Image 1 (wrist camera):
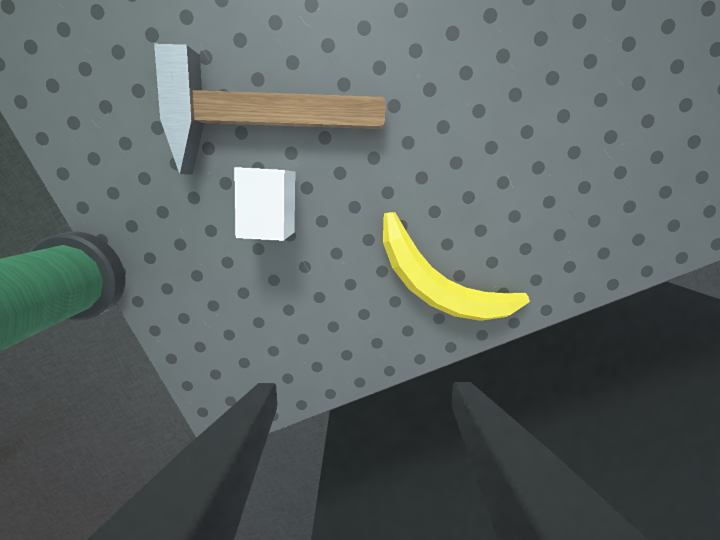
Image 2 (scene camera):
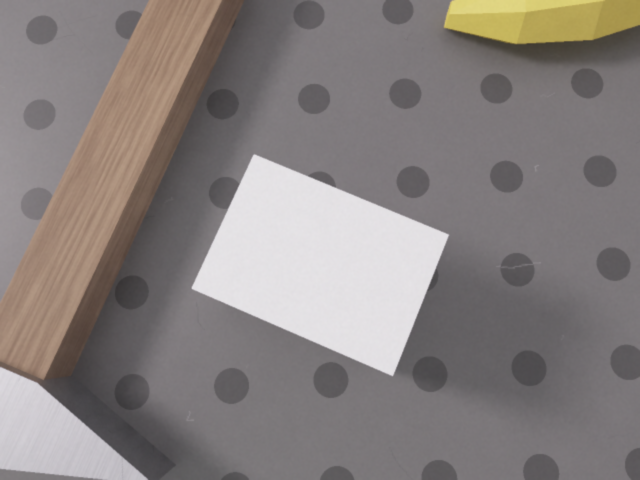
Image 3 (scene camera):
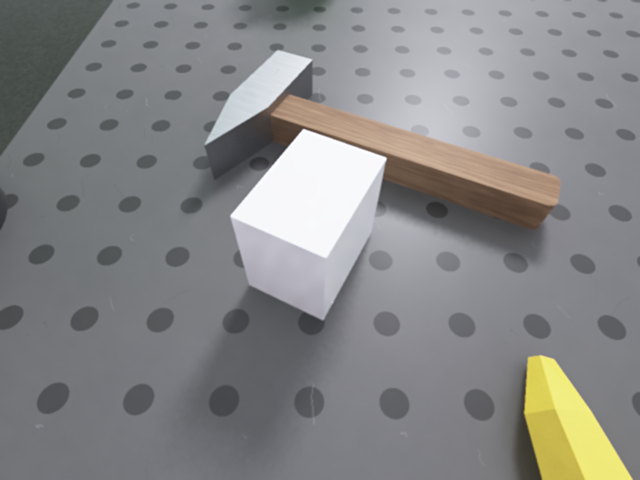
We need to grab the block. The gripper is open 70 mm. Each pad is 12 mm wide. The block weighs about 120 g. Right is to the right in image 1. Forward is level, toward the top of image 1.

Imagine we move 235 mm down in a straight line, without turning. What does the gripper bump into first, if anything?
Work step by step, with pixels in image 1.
Path of the gripper's tip: (364, 394) to (363, 266)
Height above the table: 250 mm to 15 mm
After 224 mm, a finger hits the banana at (404, 272).
Answer: The banana
